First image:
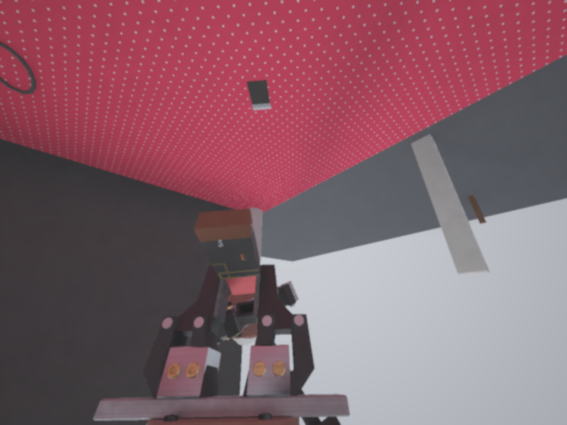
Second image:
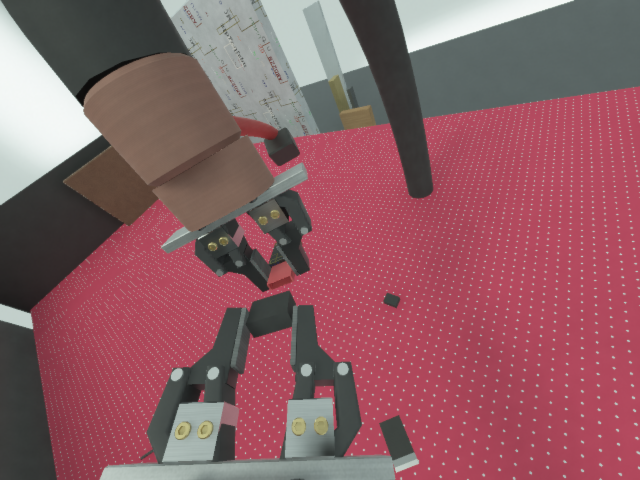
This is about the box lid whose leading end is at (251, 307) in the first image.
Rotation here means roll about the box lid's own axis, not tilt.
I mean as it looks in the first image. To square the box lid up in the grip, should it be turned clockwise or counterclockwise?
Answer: Counterclockwise
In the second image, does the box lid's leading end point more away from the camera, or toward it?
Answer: Away
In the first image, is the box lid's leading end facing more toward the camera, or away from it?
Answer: Toward
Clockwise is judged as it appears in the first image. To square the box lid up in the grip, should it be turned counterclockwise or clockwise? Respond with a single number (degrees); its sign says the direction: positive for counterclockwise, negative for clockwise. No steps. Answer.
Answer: 17
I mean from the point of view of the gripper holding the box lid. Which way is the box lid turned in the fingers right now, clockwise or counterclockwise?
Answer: Counterclockwise
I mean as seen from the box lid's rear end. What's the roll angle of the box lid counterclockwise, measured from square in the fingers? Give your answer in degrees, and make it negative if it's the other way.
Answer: 17
